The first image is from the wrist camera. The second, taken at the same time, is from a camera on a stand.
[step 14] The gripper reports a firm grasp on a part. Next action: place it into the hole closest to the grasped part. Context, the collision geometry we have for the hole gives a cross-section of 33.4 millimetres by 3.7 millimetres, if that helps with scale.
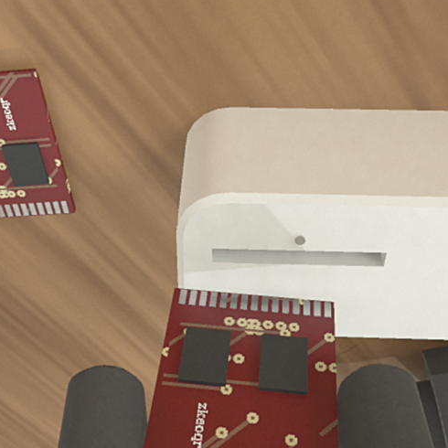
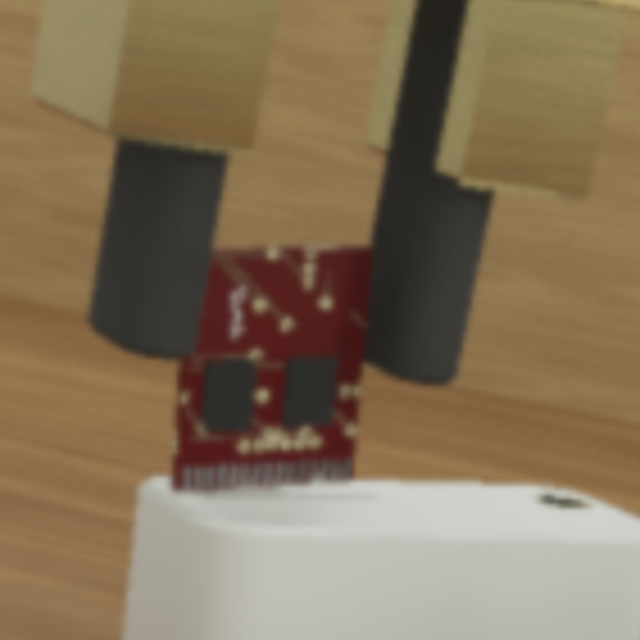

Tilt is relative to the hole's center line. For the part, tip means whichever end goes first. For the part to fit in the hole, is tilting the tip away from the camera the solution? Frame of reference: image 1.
Yes
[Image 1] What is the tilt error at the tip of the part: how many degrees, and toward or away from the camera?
4° toward the camera
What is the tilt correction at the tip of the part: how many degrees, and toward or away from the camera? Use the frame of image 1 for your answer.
4° away from the camera
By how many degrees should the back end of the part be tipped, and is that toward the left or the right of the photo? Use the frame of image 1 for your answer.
5°, toward the right.
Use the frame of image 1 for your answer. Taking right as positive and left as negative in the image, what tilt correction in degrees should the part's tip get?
-5°
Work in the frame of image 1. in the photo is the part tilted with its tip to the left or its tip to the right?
right
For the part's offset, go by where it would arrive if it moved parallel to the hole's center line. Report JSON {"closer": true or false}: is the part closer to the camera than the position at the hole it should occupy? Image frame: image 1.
{"closer": false}
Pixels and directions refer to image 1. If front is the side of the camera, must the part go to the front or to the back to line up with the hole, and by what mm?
To the front, 6.9 mm.
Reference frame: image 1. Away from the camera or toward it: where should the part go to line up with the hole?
Toward it
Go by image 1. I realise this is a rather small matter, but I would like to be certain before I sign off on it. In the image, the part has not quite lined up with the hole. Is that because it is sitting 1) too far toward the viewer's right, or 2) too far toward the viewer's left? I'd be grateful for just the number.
2
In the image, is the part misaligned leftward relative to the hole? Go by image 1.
Yes
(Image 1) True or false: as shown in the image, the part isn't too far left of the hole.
False
